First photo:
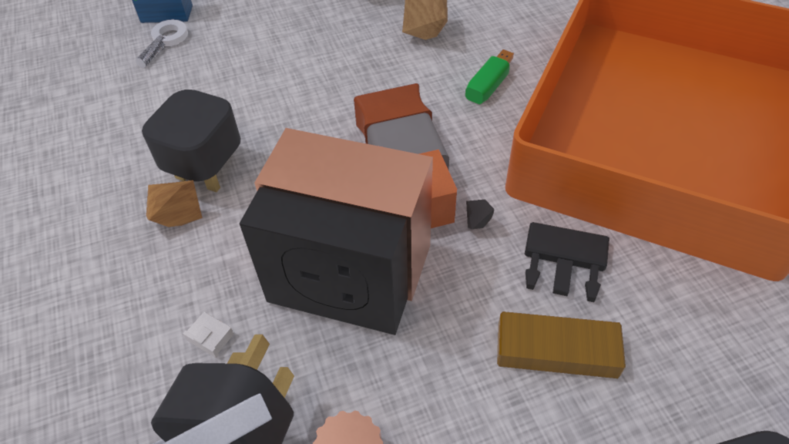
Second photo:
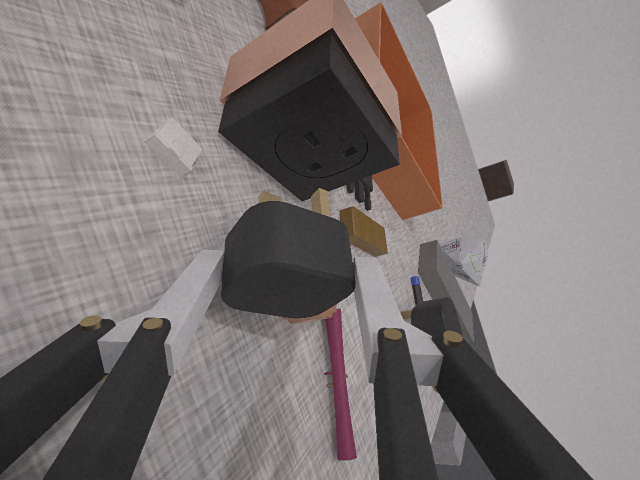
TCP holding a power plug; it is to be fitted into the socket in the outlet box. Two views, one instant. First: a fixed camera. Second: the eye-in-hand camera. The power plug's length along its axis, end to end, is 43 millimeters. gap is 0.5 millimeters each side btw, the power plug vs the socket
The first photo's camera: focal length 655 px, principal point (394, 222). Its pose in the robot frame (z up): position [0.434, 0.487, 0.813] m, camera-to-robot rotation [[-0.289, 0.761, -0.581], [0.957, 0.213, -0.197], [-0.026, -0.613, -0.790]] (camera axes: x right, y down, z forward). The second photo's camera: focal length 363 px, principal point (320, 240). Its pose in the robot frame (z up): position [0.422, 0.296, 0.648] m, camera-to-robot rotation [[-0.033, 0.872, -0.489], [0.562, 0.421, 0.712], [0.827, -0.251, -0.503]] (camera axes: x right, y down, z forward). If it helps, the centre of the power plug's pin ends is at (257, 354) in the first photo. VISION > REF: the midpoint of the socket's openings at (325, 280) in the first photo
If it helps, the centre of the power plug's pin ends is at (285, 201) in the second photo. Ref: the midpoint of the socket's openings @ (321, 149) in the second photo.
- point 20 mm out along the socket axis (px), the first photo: (308, 318)
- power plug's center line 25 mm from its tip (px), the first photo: (230, 406)
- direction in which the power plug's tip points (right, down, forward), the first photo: [0.27, -0.69, 0.67]
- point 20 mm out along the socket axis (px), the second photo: (319, 181)
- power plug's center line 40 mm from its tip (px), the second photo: (288, 288)
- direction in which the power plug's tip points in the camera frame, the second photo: [-0.08, -0.84, 0.53]
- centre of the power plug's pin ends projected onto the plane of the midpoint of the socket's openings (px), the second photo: (292, 132)
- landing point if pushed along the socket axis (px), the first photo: (292, 278)

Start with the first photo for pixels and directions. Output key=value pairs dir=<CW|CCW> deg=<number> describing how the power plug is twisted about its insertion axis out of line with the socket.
dir=CCW deg=22

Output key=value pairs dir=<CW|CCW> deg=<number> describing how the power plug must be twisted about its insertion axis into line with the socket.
dir=CW deg=22

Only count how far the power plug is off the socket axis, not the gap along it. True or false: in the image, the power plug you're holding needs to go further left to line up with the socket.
False

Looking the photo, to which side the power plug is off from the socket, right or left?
Left

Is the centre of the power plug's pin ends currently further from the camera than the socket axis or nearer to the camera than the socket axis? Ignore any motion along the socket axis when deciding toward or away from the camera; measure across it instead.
further

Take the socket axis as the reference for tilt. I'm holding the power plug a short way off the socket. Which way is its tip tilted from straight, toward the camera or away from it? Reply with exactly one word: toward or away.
away

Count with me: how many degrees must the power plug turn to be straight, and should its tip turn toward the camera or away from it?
7 degrees, toward the camera.

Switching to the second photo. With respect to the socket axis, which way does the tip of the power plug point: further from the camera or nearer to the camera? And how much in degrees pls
further, 4°
